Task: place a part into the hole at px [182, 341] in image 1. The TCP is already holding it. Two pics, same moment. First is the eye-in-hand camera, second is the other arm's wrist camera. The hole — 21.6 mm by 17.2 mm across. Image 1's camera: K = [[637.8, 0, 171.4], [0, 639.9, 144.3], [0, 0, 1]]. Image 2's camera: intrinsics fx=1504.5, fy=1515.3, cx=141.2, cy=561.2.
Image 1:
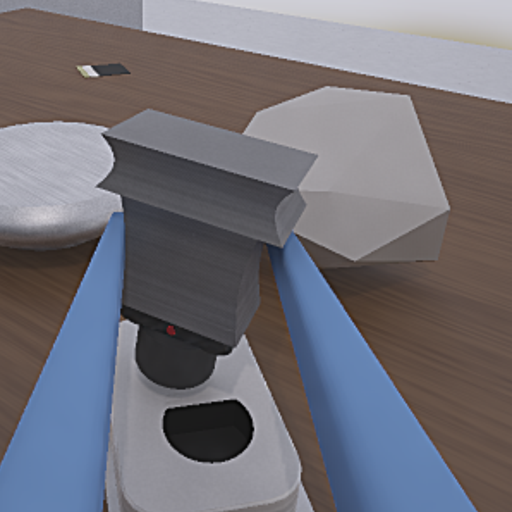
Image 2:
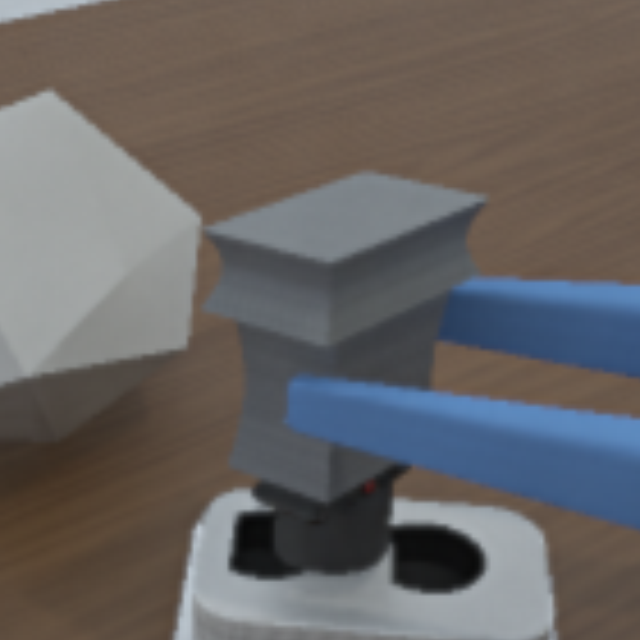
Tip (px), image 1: [174, 361]
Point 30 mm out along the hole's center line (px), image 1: [185, 248]
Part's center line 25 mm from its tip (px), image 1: [188, 278]
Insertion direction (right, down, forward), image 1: [-0.02, 0.92, 0.40]
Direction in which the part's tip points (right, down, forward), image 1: [-0.14, 0.93, 0.35]
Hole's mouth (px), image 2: [266, 543]
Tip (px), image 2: [330, 547]
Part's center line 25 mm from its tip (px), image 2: [337, 417]
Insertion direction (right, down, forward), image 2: [0.00, 0.80, 0.60]
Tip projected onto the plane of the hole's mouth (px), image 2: [328, 564]
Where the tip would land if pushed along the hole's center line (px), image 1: [173, 373]
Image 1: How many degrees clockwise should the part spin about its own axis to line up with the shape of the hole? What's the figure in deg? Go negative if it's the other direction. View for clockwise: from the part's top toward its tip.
-34.8
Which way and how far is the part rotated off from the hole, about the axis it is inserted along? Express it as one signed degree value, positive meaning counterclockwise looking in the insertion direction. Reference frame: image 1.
-34.8°
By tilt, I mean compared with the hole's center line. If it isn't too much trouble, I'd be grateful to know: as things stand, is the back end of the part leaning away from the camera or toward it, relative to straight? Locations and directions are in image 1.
Away
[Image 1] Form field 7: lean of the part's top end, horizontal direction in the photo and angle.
Right, 6.9°
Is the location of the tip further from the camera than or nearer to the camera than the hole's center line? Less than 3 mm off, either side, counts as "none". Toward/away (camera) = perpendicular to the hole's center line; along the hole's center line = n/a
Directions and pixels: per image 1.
Nearer
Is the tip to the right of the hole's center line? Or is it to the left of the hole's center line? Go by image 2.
Right
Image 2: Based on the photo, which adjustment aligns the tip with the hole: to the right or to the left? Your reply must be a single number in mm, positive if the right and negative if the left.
-11.4
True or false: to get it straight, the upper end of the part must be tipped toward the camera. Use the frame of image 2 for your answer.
True
